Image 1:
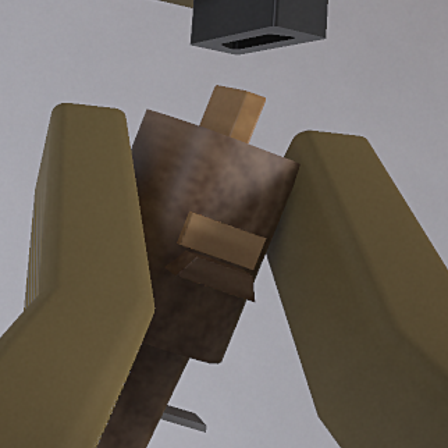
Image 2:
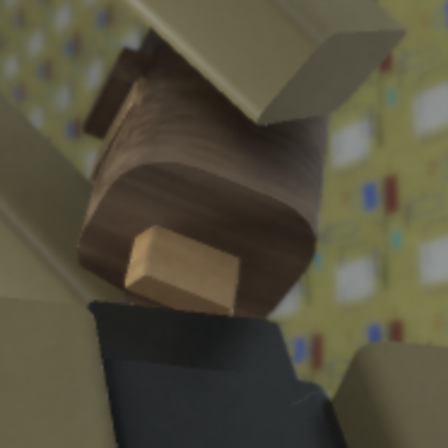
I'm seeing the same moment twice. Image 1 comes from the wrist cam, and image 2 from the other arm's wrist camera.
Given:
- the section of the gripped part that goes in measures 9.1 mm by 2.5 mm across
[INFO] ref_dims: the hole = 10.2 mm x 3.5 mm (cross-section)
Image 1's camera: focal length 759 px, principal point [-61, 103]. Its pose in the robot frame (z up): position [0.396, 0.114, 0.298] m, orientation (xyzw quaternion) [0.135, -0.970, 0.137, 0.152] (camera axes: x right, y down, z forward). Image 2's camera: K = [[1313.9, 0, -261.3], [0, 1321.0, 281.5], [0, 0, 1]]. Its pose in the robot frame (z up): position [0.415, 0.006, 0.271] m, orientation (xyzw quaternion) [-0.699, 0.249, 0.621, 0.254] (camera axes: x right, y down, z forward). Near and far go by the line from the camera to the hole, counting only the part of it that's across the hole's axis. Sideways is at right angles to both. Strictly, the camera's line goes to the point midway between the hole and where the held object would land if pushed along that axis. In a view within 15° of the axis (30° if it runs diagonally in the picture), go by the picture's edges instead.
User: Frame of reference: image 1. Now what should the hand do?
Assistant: Swing the gripped part's back end 17 degrees right and 5 degrees towards the camera, pivoting on its tip. Roll it 9 degrees clockwise, as seen from its back end. Move the gripped part 1 mm right and 1 mm towards the camera. Then push it straight in.
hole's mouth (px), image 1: [254, 41]
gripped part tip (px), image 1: [238, 90]
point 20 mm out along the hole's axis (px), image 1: [243, 205]
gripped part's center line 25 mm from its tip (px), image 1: [164, 276]
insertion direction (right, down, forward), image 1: [0.12, -0.99, 0.12]
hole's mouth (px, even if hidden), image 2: [171, 350]
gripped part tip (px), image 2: [181, 300]
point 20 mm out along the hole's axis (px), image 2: [136, 204]
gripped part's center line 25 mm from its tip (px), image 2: [219, 114]
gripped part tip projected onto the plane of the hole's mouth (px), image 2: [194, 348]
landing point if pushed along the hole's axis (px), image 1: [241, 43]
